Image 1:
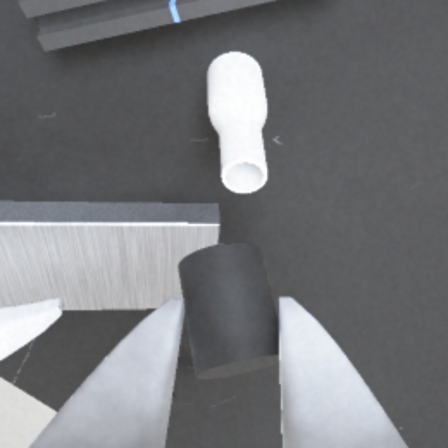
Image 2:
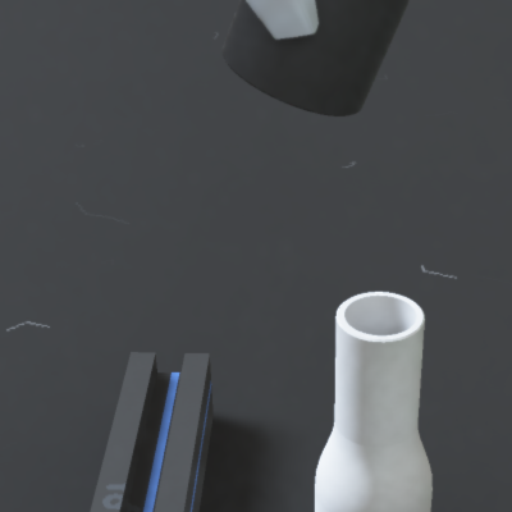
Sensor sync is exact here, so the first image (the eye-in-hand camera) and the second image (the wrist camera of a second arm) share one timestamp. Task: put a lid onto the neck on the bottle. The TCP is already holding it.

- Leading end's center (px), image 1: [220, 258]
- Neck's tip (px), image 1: [244, 176]
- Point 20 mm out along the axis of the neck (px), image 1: [250, 229]
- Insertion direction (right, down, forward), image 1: [-0.11, -0.72, 0.68]
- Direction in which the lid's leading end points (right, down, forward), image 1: [-0.22, -0.90, 0.37]
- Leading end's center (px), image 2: [292, 78]
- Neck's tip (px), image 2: [380, 315]
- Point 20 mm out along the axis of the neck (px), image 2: [385, 190]
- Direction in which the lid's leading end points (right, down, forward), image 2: [-0.38, 0.78, 0.49]
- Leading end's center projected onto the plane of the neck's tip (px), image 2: [295, 335]
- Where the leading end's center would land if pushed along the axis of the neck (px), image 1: [214, 147]

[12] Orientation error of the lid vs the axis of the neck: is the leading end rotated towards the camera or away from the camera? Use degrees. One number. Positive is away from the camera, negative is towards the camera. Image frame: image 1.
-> -21

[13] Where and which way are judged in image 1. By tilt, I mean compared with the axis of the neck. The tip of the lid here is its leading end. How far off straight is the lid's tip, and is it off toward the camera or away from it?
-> 21°, toward the camera

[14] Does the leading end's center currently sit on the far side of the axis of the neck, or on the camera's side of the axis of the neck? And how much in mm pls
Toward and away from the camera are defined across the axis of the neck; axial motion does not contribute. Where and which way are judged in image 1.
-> 10.9 mm to the camera's side

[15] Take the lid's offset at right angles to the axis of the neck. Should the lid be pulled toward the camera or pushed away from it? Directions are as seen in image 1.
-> pushed

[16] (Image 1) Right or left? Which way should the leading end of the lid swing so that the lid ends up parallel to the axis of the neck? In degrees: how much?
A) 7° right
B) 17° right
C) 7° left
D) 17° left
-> A

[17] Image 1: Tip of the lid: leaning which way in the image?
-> Left

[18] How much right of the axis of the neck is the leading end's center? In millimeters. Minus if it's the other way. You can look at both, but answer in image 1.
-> -7.4

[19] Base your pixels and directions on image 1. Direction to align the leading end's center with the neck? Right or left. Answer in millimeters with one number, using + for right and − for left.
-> 7.4

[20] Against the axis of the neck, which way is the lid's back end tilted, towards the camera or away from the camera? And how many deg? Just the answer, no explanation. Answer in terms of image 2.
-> 4° away

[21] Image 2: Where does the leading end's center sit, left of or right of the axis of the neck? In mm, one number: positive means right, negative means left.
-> -12.0

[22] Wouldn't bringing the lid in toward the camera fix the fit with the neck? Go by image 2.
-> No
